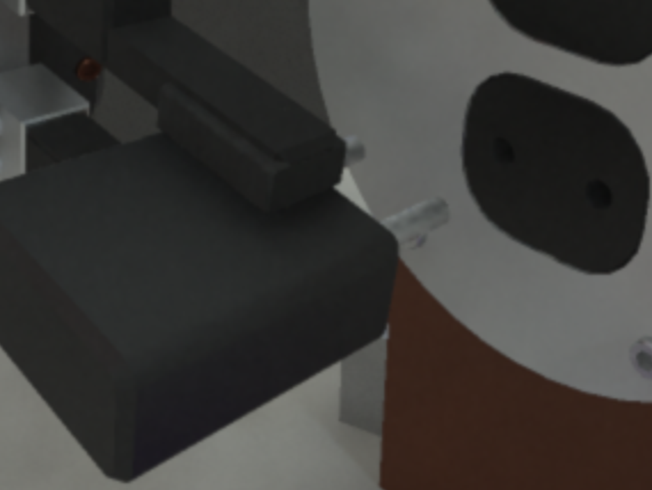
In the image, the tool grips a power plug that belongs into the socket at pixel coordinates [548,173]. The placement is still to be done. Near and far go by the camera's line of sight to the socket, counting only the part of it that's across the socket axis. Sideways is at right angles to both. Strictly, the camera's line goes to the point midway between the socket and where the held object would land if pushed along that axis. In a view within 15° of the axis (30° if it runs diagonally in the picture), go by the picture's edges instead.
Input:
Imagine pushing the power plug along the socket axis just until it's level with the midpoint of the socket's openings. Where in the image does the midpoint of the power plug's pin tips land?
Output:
(471, 144)
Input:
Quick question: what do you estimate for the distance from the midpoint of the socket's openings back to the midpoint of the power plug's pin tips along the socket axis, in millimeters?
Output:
17.0 mm
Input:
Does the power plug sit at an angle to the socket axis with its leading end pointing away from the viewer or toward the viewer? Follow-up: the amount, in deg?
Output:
toward, 2.1°
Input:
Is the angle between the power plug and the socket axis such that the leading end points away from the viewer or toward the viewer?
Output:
toward
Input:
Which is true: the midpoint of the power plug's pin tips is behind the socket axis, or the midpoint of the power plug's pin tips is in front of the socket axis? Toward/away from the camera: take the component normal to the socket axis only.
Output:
behind
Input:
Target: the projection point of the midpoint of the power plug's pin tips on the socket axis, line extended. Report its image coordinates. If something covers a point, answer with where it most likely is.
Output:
(478, 210)
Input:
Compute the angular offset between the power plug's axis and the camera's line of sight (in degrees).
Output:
52.2°
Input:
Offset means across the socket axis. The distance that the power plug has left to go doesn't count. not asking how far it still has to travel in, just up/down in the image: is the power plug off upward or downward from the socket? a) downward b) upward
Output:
b
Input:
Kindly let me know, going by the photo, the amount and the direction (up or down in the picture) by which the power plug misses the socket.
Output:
Up, 9.5 mm
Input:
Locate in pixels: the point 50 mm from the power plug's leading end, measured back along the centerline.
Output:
(81, 313)
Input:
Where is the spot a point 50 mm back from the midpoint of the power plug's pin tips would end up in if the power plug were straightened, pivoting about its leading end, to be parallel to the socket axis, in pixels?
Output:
(90, 316)
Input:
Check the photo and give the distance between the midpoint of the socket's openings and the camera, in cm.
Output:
16.0 cm
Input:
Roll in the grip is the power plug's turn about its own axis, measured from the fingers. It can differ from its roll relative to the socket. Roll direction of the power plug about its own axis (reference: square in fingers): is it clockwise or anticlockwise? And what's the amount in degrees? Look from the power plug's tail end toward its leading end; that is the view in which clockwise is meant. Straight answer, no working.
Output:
0.0°
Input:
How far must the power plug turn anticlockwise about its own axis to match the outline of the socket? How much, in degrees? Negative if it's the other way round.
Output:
+8.5
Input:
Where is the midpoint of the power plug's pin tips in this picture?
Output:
(398, 177)
